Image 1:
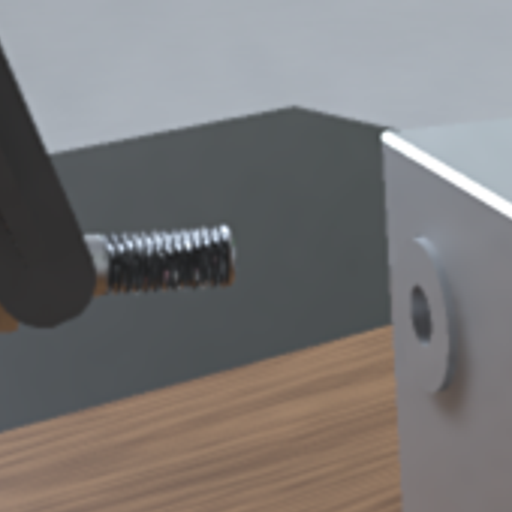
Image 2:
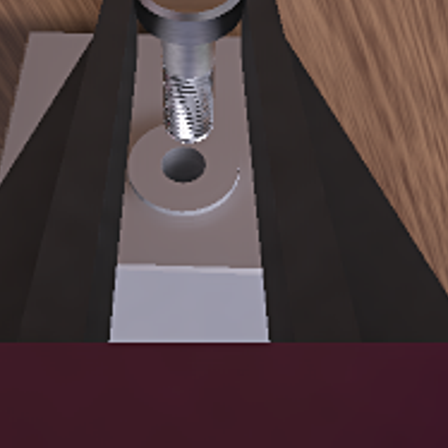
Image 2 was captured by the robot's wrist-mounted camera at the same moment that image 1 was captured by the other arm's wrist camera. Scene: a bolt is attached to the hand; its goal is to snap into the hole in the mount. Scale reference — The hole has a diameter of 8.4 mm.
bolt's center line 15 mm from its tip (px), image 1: (113, 264)
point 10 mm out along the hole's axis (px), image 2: (183, 130)
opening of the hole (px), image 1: (420, 315)
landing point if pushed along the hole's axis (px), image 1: (413, 232)

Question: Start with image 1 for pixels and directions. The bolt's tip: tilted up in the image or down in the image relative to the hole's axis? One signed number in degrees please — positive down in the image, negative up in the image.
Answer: 3
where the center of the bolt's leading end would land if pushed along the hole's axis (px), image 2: (188, 215)
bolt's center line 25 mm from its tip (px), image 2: (189, 20)

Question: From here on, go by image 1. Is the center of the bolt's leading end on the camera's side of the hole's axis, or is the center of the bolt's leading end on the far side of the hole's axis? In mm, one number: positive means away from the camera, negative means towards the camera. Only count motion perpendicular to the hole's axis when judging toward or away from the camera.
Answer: -2.0

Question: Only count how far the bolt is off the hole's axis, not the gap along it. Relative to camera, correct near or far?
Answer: Far
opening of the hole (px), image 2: (183, 164)
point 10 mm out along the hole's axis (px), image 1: (350, 325)
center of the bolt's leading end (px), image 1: (228, 256)
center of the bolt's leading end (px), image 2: (188, 124)

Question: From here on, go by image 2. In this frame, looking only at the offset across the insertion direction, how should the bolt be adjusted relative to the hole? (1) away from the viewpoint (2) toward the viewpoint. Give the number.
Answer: 1

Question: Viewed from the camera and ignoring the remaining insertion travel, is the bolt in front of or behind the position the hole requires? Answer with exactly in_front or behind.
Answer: in_front
